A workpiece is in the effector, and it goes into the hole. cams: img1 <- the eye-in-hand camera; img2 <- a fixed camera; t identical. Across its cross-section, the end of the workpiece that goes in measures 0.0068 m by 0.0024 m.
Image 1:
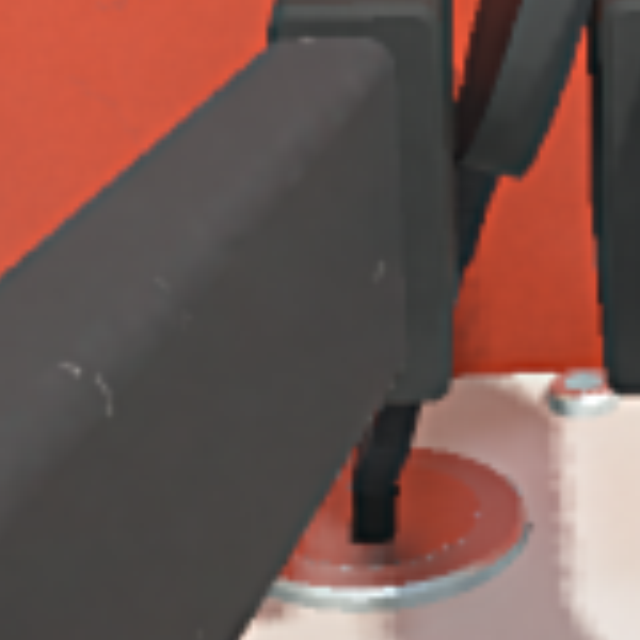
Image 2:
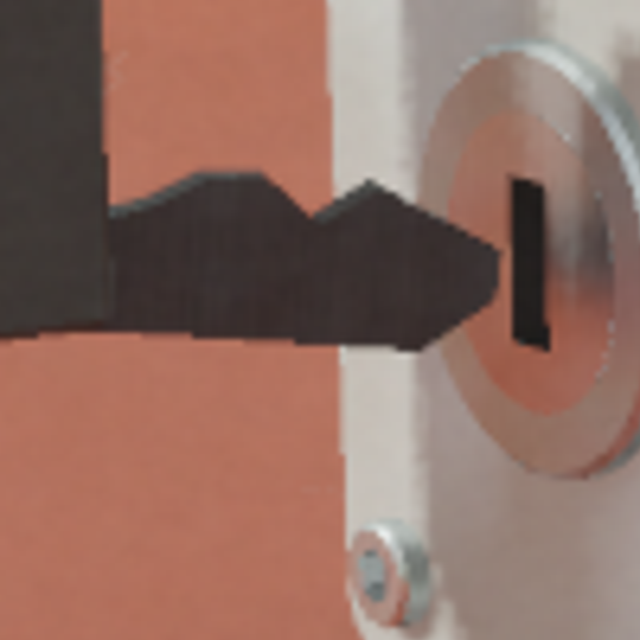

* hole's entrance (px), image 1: [374, 514]
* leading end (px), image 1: [370, 486]
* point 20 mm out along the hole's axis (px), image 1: [348, 211]
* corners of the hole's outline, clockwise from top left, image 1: [354, 487], [399, 485], [395, 543], [348, 544]
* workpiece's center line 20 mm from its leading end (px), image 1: [459, 213]
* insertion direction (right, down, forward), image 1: [0.05, 0.96, 0.27]
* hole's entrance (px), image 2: [530, 263]
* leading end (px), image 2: [492, 271]
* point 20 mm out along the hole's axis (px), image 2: [105, 326]
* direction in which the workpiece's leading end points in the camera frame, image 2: [0.94, 0.05, 0.33]
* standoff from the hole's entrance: 0.002 m
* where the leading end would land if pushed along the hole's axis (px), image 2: [531, 265]
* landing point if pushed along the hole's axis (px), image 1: [372, 514]
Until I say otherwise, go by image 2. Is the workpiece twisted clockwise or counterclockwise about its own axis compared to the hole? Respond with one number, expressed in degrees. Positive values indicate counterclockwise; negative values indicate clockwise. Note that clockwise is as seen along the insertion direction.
0
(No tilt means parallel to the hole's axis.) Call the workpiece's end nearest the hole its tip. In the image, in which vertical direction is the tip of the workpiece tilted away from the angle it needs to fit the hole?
Down
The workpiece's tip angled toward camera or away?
toward
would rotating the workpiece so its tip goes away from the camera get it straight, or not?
yes
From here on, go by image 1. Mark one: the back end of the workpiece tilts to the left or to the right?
right
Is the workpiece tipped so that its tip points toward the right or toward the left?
Its tip points toward the left.
